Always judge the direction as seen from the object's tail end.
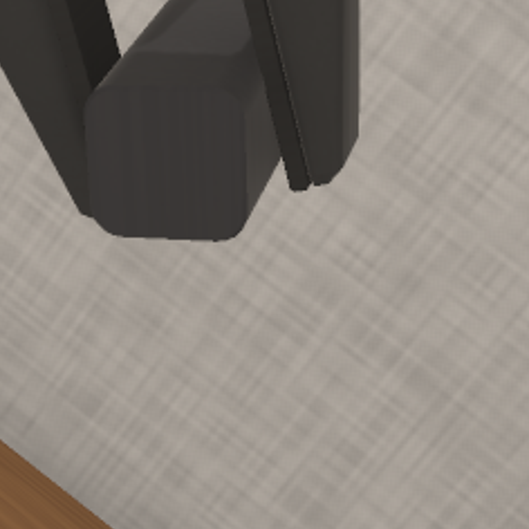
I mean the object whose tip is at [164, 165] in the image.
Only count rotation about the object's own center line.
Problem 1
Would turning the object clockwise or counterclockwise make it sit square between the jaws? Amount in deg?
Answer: 13 degrees clockwise

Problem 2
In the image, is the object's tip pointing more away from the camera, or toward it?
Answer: Toward
